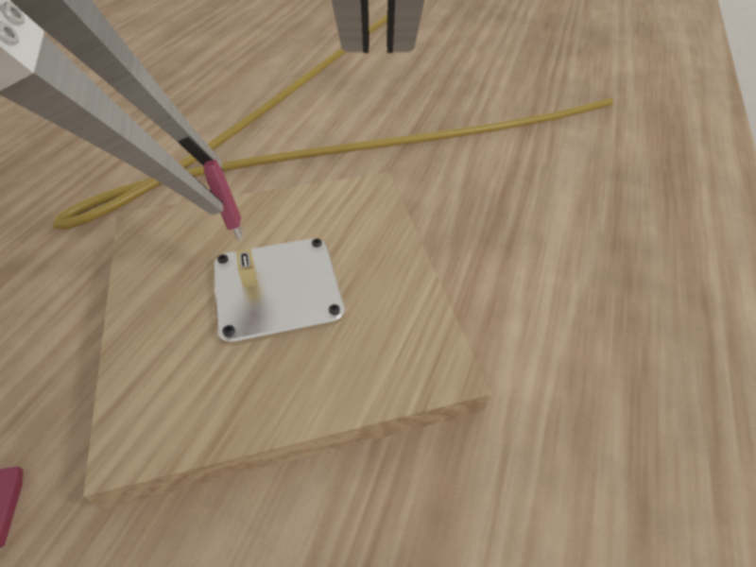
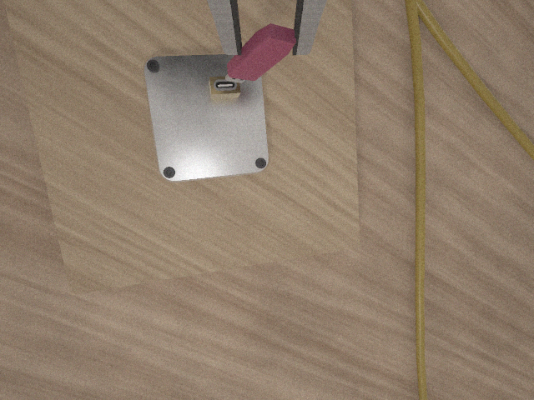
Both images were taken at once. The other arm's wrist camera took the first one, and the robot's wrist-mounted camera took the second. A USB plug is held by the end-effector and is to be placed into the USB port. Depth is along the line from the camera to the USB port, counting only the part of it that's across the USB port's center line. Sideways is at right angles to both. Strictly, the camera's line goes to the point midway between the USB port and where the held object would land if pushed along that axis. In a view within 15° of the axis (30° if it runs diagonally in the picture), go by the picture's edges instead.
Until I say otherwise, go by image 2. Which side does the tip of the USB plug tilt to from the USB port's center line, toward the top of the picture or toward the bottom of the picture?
down

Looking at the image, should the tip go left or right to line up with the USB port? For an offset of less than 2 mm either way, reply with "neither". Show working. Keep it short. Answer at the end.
Tip at (234, 79), USB port at (225, 84)
Gap along the axis ≈ 12.9 mm
Pushed straight in, it lands at (231, 86)
Its miss has a component of 6.2 px right
Scale that way ≈ 2.19 px/mm
Offset = 6.2 / 2.19 = 2.8 mm
=> left

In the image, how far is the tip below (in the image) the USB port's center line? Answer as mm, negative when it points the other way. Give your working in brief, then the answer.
Tip at (234, 79), USB port at (225, 84)
Gap along the axis ≈ 12.9 mm
Pushed straight in, it lands at (231, 86)
Its miss has a component of 0.8 px toward the bottom of the picture
Scale that way ≈ 2.29 px/mm
Offset = 0.8 / 2.29 = 0.3 mm
=> 0.3

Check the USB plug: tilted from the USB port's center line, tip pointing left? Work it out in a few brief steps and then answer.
Tip at (234, 79)
30 mm back along its center line: (272, 44)
If it were straight, that would be at (243, 57)
The difference has a component of 30.3 px right
At about 3.04 px/mm, that's 30.3 / 3.04 = 10.0 mm
Its top leans asin(10.0 / 30) = 19° that way, so its tip points left
=> yes
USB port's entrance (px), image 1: (244, 259)
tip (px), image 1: (240, 237)
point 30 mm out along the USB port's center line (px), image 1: (231, 213)
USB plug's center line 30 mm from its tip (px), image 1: (215, 177)
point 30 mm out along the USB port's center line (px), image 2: (230, 66)
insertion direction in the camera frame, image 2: [-0.20, -0.16, 0.97]
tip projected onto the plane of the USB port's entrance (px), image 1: (245, 255)
